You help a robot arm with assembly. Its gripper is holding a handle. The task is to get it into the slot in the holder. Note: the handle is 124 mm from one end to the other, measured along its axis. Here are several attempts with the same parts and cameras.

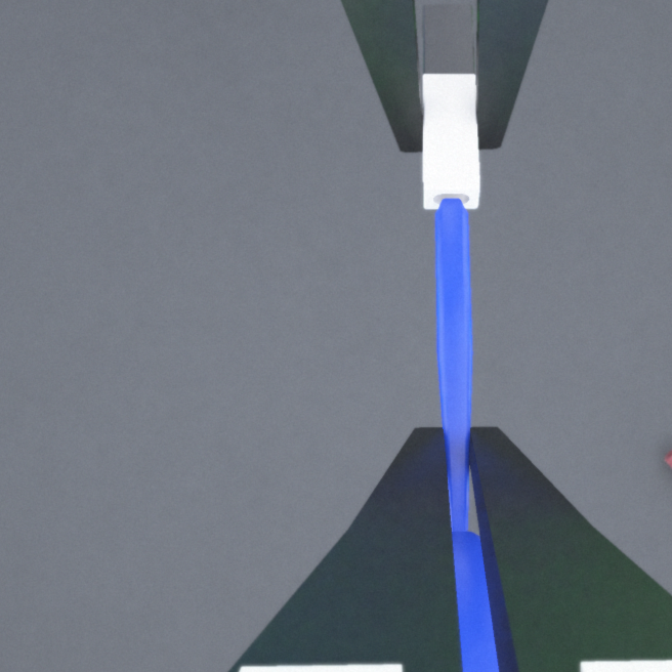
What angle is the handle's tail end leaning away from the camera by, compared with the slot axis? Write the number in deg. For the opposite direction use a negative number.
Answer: 0
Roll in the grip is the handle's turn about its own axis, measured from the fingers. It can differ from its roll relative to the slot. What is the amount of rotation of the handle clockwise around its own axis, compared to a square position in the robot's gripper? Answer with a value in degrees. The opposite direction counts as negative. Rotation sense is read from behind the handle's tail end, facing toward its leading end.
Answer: 0
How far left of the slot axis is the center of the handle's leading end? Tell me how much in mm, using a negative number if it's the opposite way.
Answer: 0.0
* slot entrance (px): (451, 199)

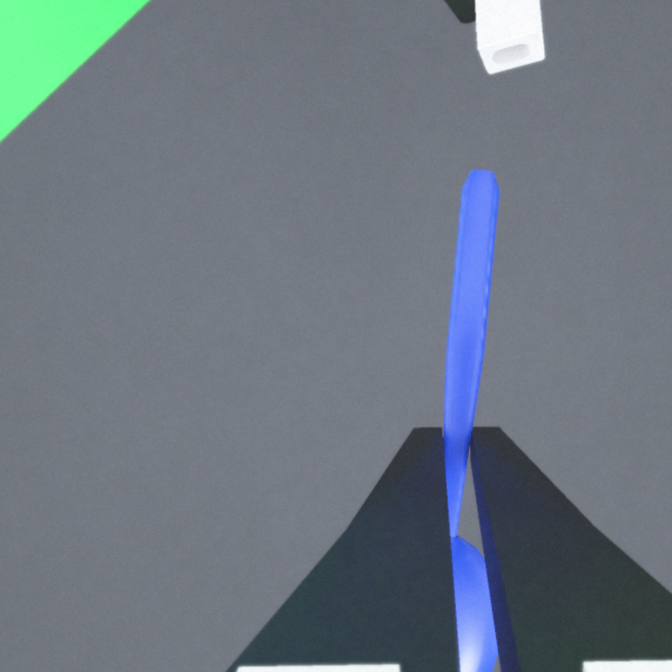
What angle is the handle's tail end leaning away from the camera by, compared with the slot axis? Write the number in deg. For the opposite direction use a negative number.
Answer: 16
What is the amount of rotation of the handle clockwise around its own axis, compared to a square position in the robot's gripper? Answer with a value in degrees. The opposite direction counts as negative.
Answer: -4
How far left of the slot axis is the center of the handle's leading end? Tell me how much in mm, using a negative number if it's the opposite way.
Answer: 8.4
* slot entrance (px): (511, 54)

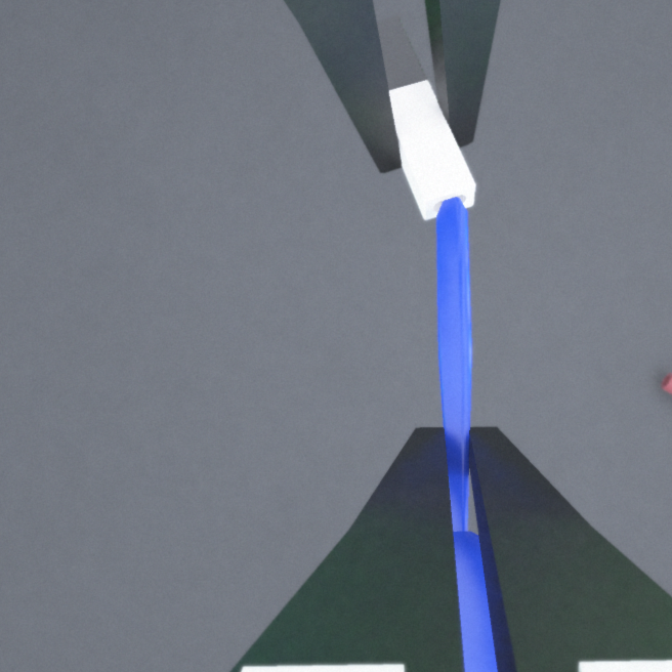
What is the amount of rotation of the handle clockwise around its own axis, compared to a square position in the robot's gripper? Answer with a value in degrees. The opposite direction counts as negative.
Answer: -28
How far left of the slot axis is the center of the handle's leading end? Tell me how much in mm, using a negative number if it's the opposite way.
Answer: -0.7
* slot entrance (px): (449, 203)

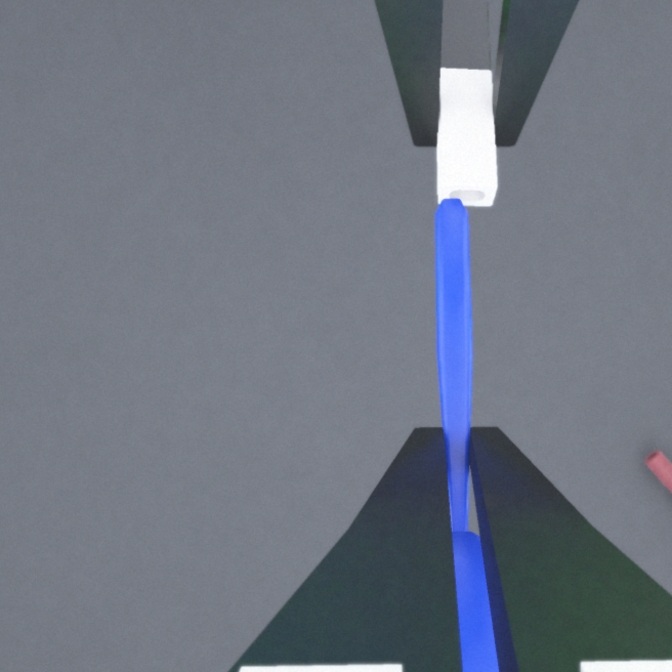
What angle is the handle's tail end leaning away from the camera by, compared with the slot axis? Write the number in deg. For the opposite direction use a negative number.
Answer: 0
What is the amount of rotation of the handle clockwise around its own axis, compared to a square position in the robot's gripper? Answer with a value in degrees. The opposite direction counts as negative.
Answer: 0
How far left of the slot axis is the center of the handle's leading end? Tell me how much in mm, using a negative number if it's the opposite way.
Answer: 4.1
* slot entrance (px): (467, 195)

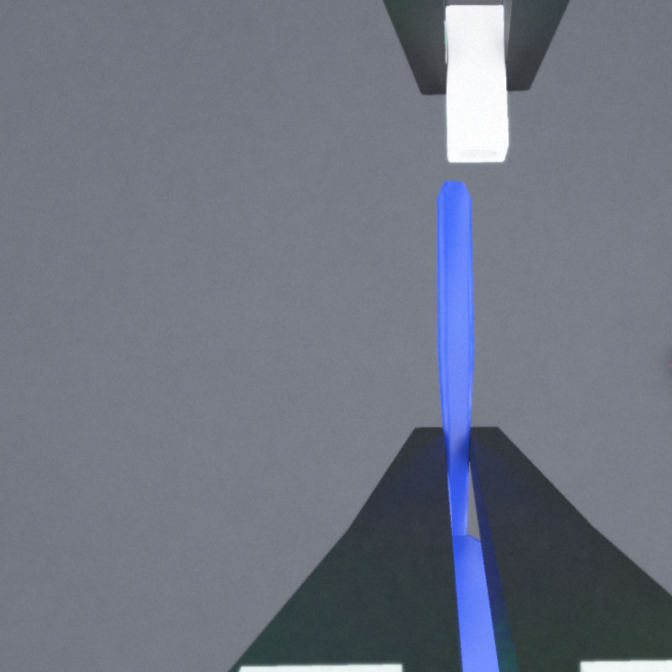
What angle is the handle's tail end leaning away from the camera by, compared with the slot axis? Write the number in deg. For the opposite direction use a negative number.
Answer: -3
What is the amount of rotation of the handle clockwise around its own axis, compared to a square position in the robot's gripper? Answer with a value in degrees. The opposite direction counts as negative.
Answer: 12
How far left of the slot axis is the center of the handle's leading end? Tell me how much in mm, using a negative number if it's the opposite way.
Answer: 5.9
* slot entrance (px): (477, 153)

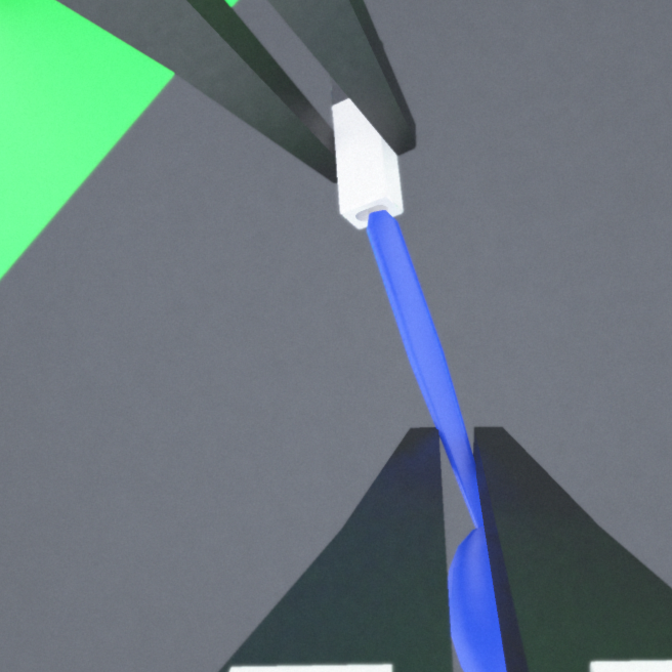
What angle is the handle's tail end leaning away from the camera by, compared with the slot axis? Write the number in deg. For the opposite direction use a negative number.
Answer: 1
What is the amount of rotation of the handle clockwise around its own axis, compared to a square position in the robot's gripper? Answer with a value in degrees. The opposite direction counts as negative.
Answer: 6
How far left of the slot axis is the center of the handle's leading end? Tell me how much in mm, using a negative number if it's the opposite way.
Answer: -1.5
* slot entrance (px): (372, 213)

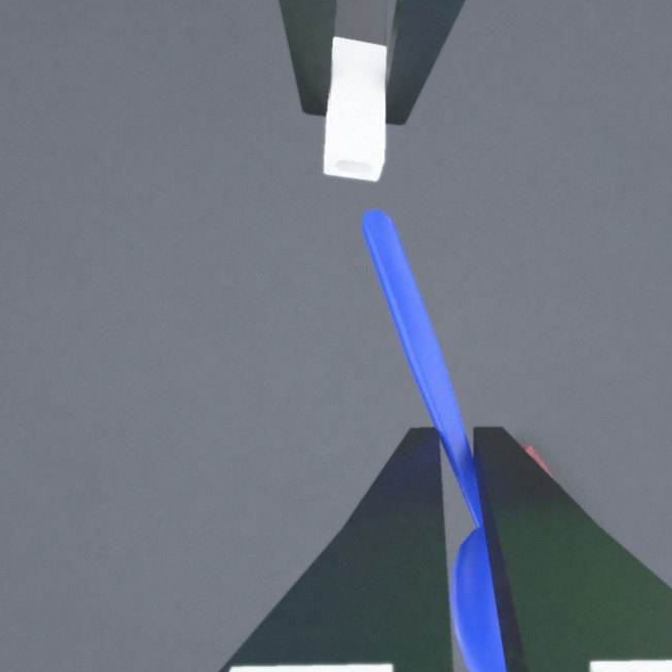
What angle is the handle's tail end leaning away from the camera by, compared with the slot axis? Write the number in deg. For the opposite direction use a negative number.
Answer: -3
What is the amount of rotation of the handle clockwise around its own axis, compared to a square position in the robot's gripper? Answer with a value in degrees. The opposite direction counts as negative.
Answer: 16
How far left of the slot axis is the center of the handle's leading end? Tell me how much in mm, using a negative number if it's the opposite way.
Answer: -5.3
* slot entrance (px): (353, 167)
